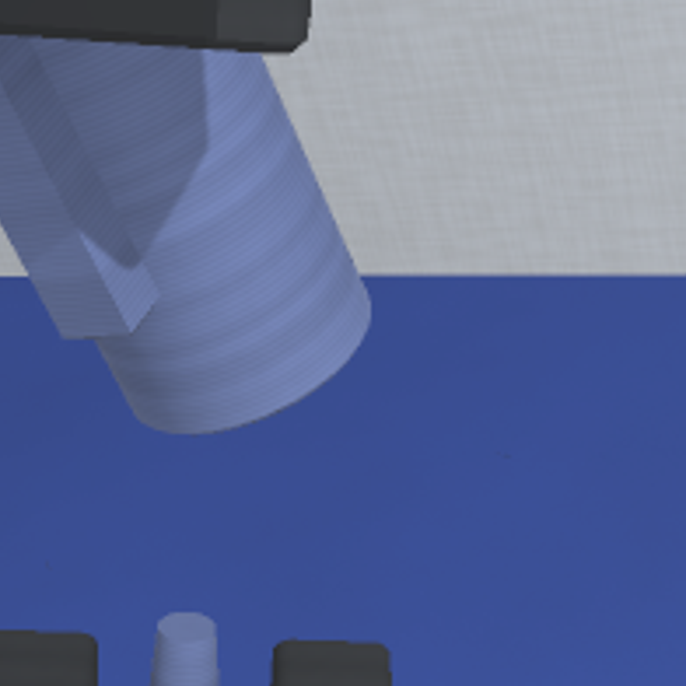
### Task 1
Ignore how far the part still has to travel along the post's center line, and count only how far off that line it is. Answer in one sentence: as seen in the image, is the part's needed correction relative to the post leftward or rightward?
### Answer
Its needed correction is leftward.

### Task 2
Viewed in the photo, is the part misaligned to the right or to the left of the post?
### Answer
Right

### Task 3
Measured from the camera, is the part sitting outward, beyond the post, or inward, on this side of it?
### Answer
Outward

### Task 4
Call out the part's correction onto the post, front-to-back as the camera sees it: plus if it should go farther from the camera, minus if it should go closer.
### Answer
-3 mm

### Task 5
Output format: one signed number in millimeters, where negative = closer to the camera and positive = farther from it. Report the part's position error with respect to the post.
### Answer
3

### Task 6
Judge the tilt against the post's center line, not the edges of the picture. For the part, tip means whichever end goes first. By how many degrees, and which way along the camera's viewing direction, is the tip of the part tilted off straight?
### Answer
9° away from the camera

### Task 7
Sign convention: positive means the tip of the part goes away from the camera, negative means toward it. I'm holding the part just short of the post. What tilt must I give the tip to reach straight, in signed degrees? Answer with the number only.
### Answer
-9

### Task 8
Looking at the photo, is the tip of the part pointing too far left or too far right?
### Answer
It's pointing too far right.

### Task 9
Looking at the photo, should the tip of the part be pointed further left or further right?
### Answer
It should be pointed further left.

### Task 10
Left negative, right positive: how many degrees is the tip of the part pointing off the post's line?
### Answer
25°
